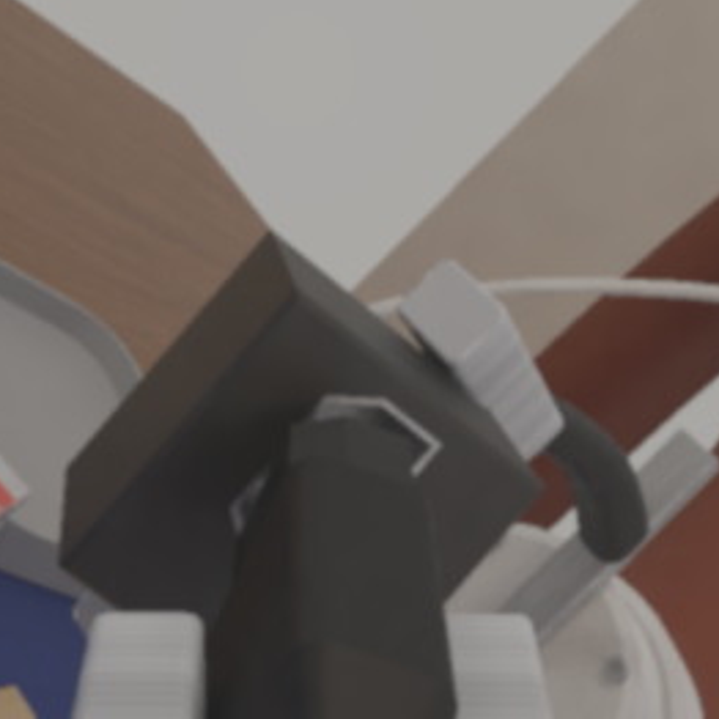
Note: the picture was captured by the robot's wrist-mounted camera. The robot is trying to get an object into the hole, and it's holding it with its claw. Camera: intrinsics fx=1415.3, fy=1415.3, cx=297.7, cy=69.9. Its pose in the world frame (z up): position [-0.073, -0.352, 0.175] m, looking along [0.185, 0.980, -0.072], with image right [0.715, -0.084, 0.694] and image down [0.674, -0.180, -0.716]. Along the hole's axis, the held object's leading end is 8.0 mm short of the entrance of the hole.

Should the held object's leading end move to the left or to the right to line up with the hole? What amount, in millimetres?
Right, 1.6 mm

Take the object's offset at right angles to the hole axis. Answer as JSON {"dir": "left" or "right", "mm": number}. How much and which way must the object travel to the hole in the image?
{"dir": "right", "mm": 1.6}

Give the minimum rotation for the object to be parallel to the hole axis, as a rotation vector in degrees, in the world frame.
[-13, 0, -1]

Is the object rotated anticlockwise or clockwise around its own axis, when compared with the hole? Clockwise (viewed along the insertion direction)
Anticlockwise

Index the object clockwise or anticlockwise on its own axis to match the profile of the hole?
Clockwise

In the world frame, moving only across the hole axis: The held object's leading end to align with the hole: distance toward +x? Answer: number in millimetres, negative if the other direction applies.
3.3

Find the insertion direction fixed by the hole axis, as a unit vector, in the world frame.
[0.00, 1.00, -0.06]

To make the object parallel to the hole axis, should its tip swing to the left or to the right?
Left

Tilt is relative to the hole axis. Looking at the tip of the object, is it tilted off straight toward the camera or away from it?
Toward

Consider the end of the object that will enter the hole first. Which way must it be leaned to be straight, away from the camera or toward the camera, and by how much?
Away from the camera, 7°

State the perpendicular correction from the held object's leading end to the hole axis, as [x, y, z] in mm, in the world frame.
[3.3, 0.0, 0.0]

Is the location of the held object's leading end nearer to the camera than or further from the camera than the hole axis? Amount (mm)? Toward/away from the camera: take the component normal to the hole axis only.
Nearer, 2.8 mm
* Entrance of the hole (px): (325, 488)
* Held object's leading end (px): (315, 501)
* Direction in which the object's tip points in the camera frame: [0.01, -0.31, 0.95]
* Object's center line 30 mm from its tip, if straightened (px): (360, 640)
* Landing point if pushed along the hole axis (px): (305, 472)
